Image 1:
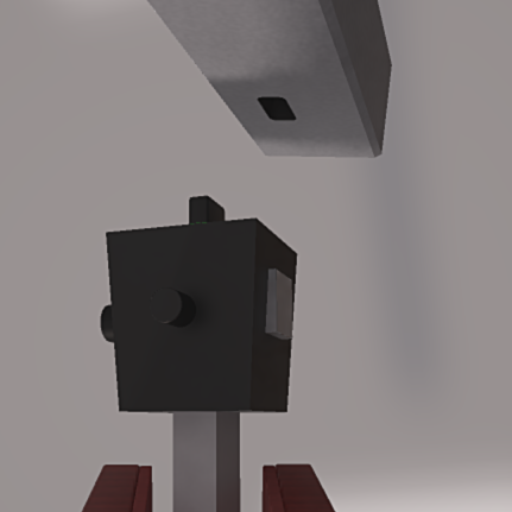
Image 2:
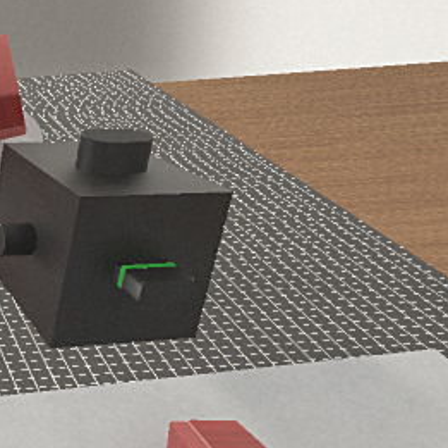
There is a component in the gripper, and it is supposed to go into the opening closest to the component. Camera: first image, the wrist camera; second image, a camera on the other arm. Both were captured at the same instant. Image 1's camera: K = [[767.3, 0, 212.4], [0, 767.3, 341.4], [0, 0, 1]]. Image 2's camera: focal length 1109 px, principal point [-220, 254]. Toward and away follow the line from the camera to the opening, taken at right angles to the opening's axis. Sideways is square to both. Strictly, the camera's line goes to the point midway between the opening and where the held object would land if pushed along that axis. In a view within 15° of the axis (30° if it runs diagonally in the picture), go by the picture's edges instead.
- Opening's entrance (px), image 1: [277, 109]
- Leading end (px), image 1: [207, 203]
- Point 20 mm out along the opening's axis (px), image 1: [260, 247]
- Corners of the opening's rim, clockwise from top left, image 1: [256, 97], [283, 97], [296, 120], [271, 120]
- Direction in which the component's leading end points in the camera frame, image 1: [0.00, -0.99, 0.11]
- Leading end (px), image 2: [166, 291]
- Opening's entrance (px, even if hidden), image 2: [249, 416]
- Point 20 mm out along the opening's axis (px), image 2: [156, 314]
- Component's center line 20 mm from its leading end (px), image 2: [83, 225]
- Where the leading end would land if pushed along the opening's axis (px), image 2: [240, 368]
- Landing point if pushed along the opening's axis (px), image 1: [220, 98]
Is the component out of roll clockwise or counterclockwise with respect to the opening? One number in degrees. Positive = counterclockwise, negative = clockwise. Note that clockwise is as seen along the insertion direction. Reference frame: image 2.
+1
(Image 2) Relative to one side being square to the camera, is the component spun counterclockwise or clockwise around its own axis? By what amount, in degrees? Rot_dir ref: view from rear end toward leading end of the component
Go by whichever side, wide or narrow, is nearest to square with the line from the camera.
35° clockwise
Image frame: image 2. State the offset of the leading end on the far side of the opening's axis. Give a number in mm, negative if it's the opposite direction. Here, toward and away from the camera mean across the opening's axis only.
-7.7
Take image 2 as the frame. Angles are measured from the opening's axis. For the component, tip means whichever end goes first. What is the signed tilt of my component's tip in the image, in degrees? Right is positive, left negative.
5°
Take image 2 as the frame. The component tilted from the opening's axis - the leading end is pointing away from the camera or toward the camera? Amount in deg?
5° toward
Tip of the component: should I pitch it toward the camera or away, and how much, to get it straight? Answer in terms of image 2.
Away, 5°
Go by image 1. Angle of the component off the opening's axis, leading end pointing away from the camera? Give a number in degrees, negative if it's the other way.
+2
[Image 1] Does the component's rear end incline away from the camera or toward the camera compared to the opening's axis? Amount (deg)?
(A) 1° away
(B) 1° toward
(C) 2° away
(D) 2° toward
D
